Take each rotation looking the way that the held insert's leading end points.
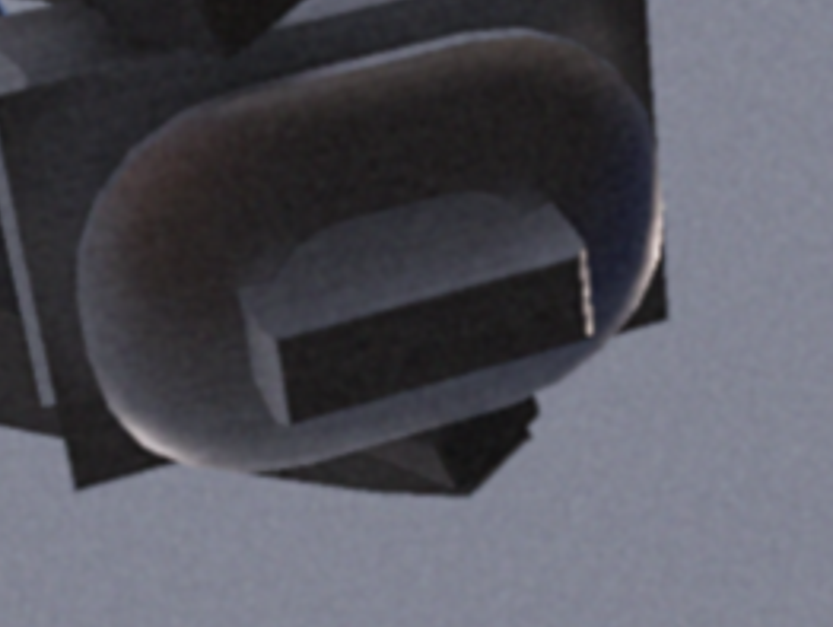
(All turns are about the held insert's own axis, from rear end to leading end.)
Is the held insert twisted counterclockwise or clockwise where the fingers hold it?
counterclockwise
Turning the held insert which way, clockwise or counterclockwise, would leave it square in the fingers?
clockwise
